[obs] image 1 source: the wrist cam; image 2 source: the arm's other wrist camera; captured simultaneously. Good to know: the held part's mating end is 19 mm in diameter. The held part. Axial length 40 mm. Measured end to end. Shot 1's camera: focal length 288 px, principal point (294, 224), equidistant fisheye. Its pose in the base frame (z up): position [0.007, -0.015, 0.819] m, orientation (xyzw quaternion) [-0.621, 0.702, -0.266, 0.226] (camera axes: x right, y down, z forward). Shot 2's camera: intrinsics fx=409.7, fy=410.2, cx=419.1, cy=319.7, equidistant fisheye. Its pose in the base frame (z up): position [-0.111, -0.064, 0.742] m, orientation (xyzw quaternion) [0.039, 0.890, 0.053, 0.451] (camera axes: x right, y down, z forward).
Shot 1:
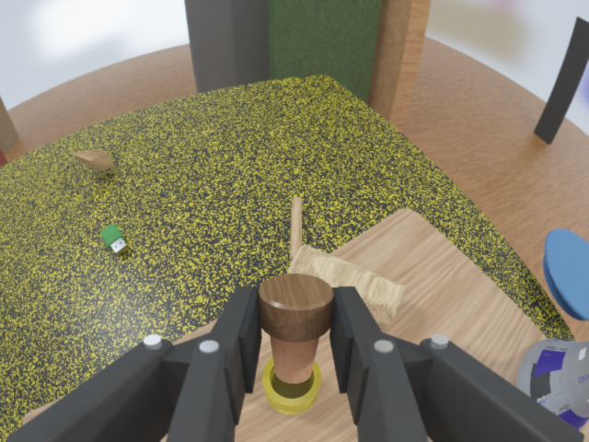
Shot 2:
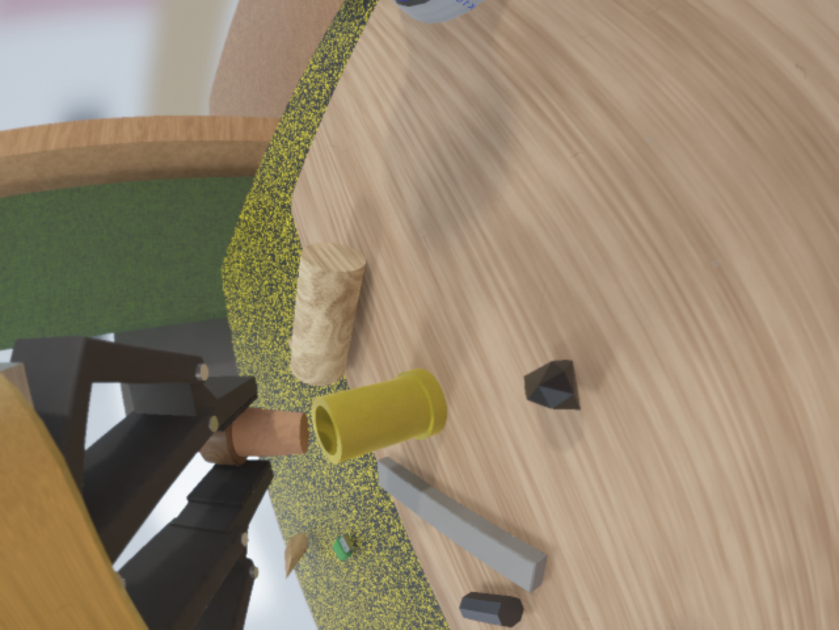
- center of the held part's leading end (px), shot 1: (293, 370)
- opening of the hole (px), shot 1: (291, 377)
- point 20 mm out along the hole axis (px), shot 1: (292, 368)
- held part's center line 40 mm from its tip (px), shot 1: (296, 288)
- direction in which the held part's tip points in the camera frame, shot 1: [-0.03, 0.97, 0.26]
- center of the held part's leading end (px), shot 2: (304, 433)
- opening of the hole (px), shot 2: (325, 430)
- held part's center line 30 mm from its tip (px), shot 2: (231, 431)
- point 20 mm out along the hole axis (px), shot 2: (276, 443)
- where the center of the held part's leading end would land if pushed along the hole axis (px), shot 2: (323, 428)
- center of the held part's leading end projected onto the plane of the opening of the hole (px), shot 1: (293, 374)
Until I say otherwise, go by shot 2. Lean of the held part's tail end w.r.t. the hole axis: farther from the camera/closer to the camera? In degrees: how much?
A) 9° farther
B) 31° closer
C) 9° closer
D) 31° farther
D
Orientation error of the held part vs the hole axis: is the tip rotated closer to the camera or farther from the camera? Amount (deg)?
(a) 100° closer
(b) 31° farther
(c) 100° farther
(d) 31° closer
d
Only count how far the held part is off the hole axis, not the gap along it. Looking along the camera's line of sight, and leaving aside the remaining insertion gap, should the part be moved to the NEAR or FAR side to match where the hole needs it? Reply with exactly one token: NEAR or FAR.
NEAR
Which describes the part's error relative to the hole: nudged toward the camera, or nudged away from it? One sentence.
It's nudged away from the camera.
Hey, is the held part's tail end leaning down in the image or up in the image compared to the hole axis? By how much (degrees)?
up, 15°
